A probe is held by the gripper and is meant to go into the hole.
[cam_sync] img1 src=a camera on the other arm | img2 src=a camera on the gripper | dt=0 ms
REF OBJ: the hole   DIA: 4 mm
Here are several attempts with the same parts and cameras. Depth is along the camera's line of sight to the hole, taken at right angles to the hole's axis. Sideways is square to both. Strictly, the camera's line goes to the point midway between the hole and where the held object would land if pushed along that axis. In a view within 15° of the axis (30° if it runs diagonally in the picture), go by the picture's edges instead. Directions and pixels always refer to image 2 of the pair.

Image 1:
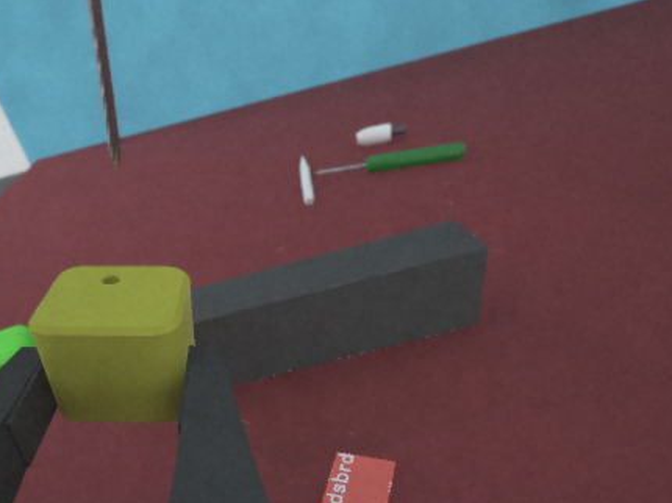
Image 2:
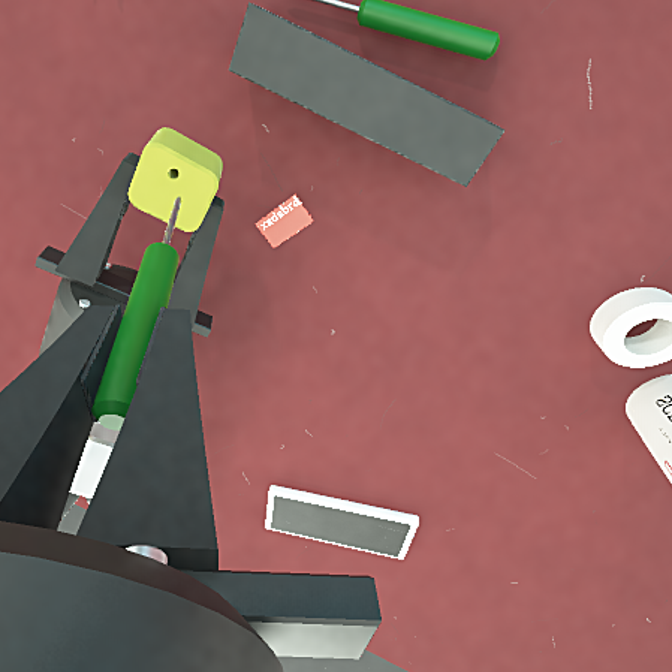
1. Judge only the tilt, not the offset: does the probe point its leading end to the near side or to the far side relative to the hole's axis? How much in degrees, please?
near side, 8°

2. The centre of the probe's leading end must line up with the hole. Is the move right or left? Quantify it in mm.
left, 5.2 mm

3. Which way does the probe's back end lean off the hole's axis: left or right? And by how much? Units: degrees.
right, 3°
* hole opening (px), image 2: (173, 174)
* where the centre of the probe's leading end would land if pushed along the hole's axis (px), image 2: (188, 175)
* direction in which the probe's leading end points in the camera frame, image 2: [0.02, -0.73, 0.68]

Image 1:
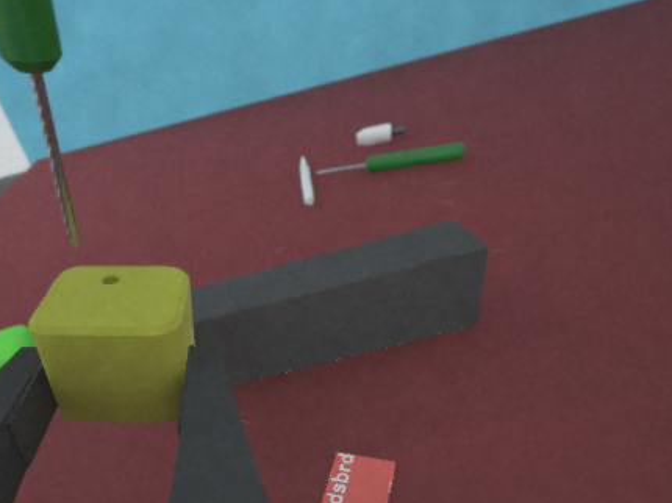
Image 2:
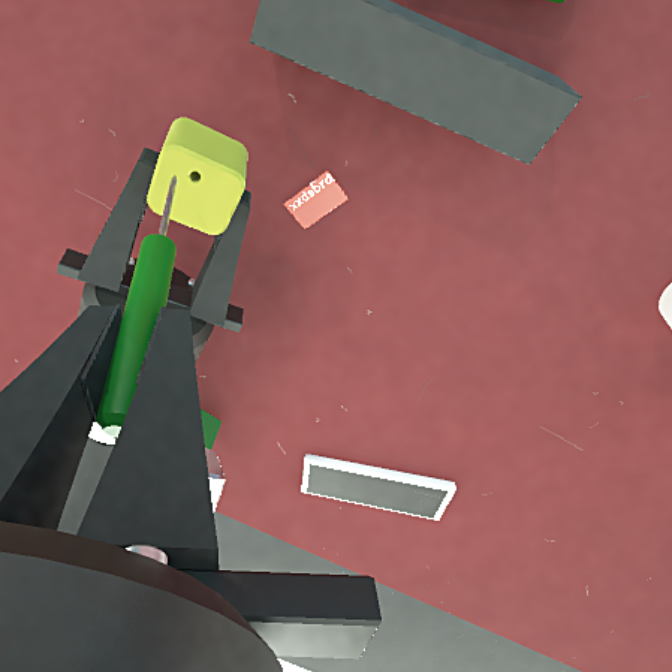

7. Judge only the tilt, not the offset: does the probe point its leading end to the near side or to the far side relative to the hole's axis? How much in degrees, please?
near side, 7°

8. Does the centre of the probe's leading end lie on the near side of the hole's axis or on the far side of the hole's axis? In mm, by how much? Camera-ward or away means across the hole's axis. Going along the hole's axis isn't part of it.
near side, 1.6 mm

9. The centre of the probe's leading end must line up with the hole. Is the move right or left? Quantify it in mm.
right, 6.5 mm

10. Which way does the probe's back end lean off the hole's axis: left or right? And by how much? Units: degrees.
right, 3°
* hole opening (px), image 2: (195, 177)
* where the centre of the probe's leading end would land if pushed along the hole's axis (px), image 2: (178, 166)
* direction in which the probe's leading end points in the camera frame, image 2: [0.02, -0.81, 0.59]

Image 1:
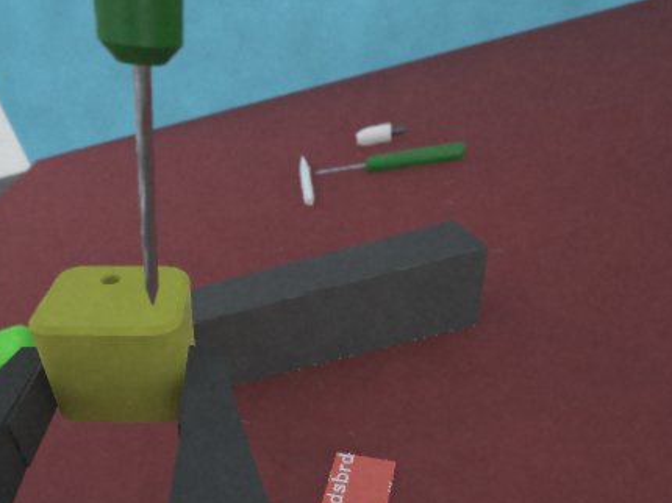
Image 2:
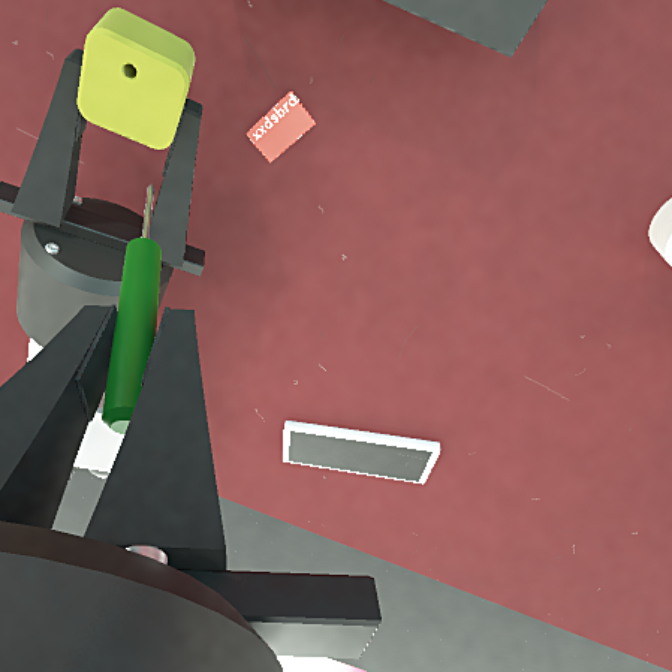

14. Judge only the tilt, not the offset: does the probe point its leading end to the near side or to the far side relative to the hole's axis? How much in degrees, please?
0°

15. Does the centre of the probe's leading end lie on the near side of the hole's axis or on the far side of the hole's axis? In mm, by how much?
far side, 25.7 mm

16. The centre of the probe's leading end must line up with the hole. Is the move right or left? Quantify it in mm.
left, 17.6 mm

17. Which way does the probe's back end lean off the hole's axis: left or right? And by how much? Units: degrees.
right, 5°
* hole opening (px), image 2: (129, 71)
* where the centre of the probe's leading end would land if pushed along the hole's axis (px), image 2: (155, 170)
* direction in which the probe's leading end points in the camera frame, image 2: [-0.09, -0.77, 0.63]
